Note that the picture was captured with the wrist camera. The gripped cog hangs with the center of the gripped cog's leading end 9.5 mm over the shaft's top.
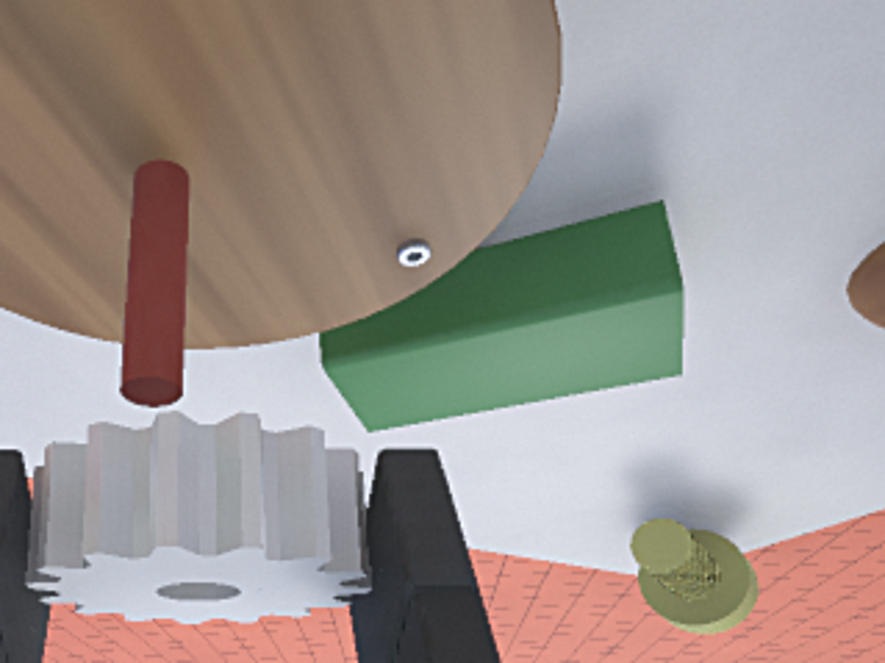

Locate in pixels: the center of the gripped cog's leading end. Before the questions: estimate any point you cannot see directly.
(198, 478)

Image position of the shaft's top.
(151, 392)

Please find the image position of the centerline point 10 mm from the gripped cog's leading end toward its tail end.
(198, 569)

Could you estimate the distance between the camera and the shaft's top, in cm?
9.6 cm

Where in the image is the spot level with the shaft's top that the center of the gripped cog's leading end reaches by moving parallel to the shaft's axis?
(200, 399)

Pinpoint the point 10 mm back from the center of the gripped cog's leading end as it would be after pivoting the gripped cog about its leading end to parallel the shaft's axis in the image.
(196, 567)

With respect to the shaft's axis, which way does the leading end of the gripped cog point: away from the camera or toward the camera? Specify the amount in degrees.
toward, 3°

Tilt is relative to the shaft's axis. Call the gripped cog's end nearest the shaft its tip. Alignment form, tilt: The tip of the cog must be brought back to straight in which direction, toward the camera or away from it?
The tip must be brought back 3° away from the camera.

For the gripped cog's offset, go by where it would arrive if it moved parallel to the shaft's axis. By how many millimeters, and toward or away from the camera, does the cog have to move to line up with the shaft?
1.3 mm toward the camera.

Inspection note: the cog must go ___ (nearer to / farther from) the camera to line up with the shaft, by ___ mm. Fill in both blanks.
Nearer to, 1.3 mm
